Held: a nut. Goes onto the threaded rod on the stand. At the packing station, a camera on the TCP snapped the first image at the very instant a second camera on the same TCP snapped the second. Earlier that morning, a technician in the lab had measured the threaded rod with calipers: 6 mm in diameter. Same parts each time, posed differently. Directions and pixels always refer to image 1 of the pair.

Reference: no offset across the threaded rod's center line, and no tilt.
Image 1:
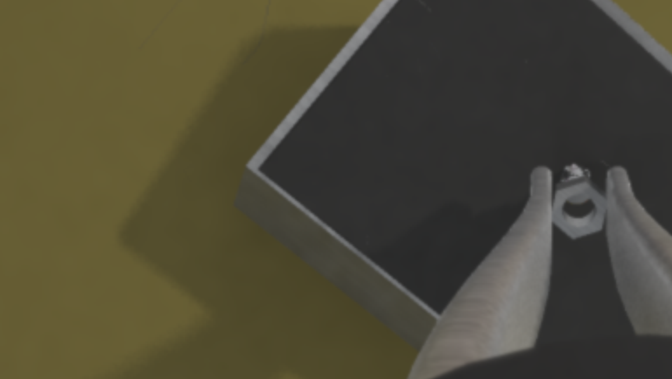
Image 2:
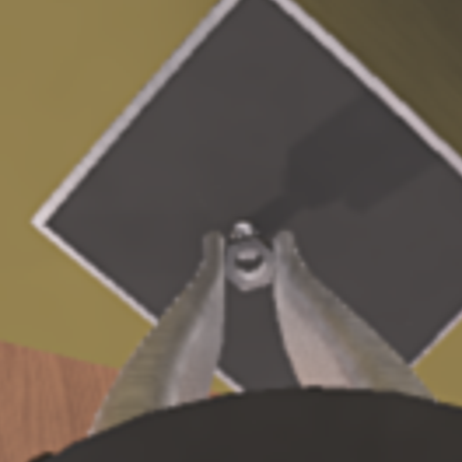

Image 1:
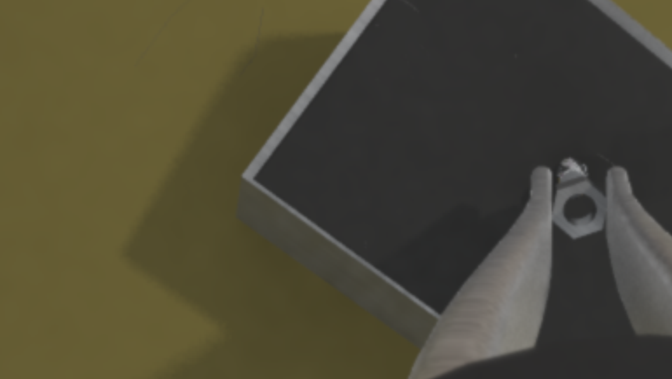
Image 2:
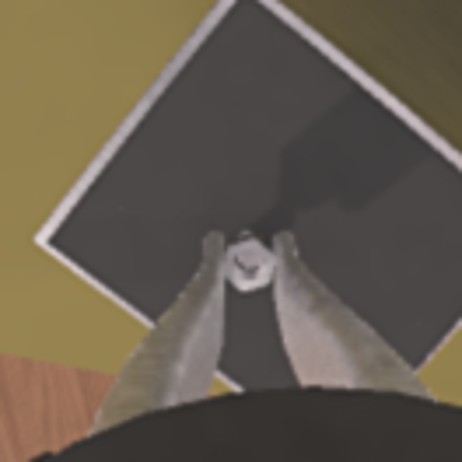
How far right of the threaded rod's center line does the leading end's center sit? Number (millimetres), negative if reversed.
0
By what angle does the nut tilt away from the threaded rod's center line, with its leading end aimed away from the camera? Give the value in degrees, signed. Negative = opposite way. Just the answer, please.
1.7

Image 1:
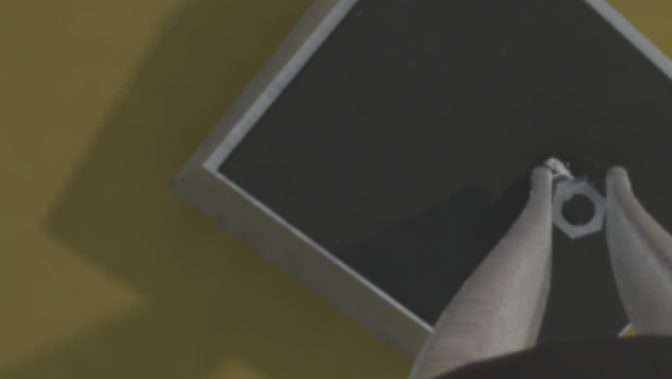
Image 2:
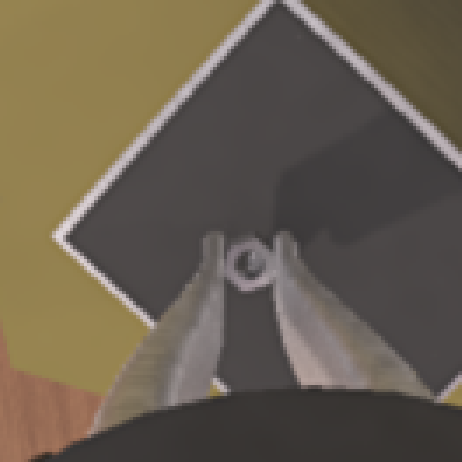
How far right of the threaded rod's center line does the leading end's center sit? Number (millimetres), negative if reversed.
2
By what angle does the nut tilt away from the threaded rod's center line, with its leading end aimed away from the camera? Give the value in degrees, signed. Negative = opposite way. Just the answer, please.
8.6
